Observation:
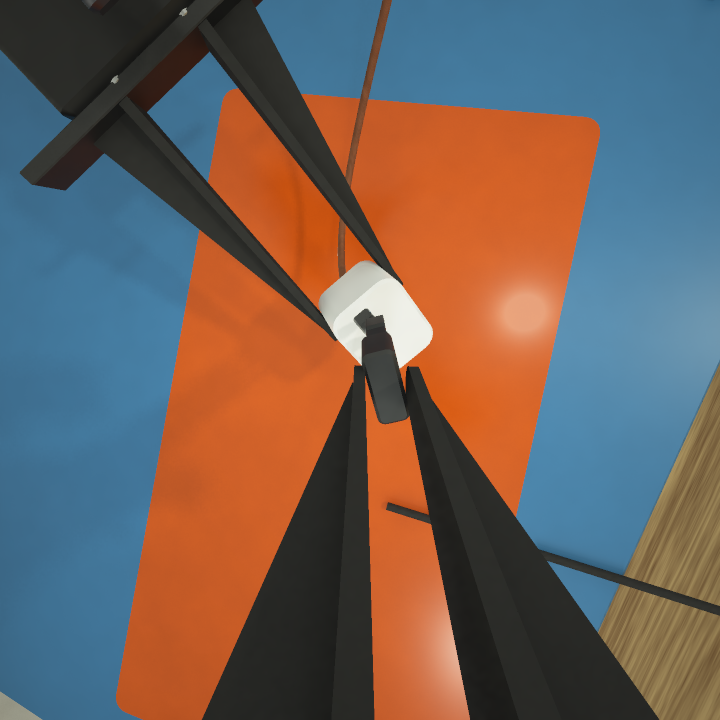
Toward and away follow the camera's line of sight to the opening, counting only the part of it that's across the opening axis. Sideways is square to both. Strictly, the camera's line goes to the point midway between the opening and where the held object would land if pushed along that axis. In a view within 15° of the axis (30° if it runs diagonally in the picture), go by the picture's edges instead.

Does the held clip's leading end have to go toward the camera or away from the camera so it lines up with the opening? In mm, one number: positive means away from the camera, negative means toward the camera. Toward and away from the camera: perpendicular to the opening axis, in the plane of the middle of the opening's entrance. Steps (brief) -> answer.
Leading end at [379, 337], opening at [373, 329]
Gap along the axis ≈ 12.6 mm
Pushed straight in, it lands at [369, 325]
Its miss has a component of 5.2 px toward the camera
Scale that way ≈ 2.01 px/mm
Offset = 5.2 / 2.01 = 2.6 mm
So: +2.6

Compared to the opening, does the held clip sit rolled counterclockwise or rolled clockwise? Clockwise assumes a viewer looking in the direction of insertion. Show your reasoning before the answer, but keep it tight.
Across its leading end, its midline runs from [371, 339] to [388, 335]
Matched to the opening, that would run from [372, 342] to [386, 332]
So it's rolled about 23° clockwise
So: Clockwise

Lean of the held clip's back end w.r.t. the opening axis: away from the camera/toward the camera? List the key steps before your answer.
Leading end at [379, 337]
30 mm back along its center line: [383, 366]
If it were straight, that would be at [408, 373]
The difference has a component of 18.8 px toward the camera
At about 2.37 px/mm, that's 18.8 / 2.37 = 7.9 mm
Its back end leans asin(7.9 / 30) = 15° that way, so its leading end points away from the camera
So: Toward

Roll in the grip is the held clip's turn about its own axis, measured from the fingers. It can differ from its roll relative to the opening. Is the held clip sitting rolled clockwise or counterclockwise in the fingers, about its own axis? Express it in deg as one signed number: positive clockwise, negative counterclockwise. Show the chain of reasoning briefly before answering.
Across its leading end, its midline runs from [371, 339] to [388, 335]
Square in the fingers, that would run from [370, 337] to [388, 337]
So it's rolled about 16° counterclockwise
So: -16

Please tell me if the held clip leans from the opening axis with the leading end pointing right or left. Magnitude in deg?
Right, 10 degrees

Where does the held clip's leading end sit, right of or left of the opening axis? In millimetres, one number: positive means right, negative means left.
0.0

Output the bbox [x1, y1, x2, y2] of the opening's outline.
[351, 306, 393, 350]

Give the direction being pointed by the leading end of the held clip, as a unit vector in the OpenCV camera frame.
[0.01, -0.38, 0.93]

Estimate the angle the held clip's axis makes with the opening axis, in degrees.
18 degrees
